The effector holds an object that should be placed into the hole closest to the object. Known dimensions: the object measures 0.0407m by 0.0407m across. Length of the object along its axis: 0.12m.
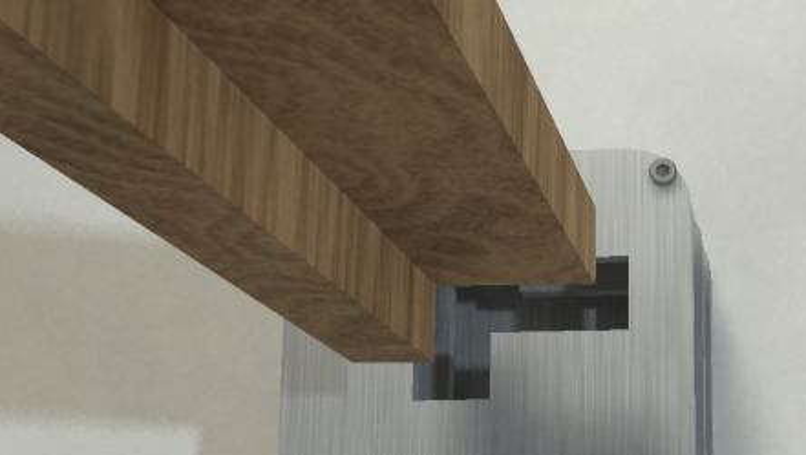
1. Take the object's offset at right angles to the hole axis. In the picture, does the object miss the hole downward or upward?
It misses downward in the picture.
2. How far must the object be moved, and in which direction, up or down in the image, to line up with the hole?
1.2 mm up
